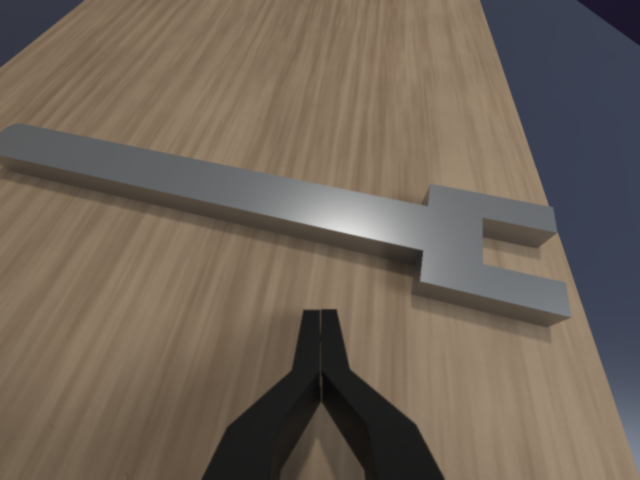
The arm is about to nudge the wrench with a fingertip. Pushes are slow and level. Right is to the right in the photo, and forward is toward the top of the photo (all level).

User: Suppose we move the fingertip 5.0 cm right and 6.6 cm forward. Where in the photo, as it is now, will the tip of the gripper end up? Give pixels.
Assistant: (421, 189)

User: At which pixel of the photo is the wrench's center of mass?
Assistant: (267, 202)

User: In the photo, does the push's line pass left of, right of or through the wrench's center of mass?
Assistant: Right of it

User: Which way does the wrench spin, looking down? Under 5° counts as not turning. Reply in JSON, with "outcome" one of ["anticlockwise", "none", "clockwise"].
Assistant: {"outcome": "anticlockwise"}

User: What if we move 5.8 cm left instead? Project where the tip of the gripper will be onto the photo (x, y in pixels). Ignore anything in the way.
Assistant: (166, 323)
